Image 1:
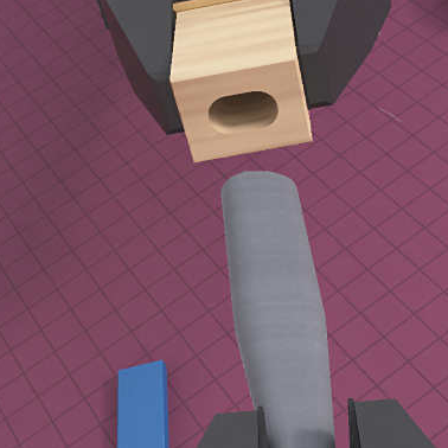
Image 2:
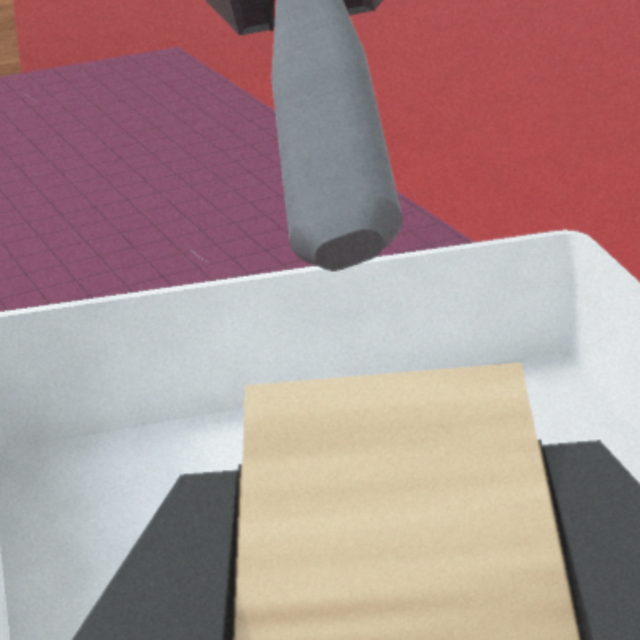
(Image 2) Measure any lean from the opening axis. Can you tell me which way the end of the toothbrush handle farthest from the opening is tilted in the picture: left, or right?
Left
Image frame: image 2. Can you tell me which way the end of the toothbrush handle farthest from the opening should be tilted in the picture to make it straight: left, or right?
Right
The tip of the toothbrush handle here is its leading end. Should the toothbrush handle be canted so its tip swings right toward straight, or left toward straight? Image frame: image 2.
Left
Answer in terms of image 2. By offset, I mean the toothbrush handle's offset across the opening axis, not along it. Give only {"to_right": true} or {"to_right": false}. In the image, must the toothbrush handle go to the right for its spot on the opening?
{"to_right": true}
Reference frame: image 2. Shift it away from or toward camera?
Away
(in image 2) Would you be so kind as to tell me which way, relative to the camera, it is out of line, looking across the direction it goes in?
Toward the camera
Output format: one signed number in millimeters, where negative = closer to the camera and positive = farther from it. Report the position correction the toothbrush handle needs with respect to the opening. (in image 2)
1.8
